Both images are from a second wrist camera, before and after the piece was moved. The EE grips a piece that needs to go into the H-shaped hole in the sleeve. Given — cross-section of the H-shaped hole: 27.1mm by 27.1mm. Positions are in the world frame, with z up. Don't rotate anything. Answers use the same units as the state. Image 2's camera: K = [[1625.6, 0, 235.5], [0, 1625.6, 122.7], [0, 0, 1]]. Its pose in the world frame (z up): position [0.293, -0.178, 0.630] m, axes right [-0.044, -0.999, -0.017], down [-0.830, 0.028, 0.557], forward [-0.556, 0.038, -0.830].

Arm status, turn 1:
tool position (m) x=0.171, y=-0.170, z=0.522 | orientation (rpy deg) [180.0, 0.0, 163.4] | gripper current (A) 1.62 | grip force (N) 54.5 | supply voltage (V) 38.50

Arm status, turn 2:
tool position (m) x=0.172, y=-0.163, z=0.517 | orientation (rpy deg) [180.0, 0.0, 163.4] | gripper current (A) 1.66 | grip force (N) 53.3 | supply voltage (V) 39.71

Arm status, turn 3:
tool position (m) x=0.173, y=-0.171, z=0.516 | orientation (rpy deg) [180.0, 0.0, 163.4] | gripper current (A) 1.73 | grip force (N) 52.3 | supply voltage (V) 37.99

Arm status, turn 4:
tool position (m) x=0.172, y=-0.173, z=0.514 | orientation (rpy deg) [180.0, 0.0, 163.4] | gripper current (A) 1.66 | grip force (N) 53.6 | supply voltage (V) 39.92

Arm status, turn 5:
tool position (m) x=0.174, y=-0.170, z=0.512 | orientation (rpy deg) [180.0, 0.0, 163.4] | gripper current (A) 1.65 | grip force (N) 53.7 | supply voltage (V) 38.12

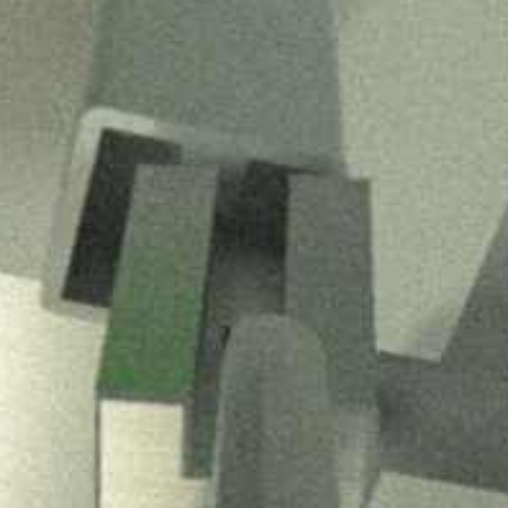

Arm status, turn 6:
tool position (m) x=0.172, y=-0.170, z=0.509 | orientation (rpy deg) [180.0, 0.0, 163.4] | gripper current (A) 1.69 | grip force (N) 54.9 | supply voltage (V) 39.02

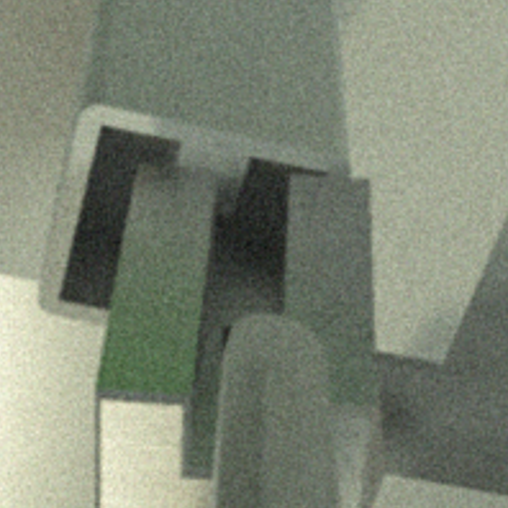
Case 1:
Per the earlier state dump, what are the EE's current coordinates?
x=0.172, y=-0.170, z=0.509
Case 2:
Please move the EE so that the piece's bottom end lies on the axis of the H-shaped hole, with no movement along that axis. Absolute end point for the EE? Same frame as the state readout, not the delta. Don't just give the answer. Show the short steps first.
Now at x=0.172, y=-0.170, z=0.509
Move by x=0.003, y=0.007, z=0.000
x: 0.172 + 0.003 = 0.175
y: -0.170 + 0.007 = -0.163
z: 0.509 + 0.000 = 0.509
So: x=0.175, y=-0.163, z=0.509
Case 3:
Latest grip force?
54.9 N
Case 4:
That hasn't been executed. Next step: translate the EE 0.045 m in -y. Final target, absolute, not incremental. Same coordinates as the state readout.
x=0.172, y=-0.215, z=0.509
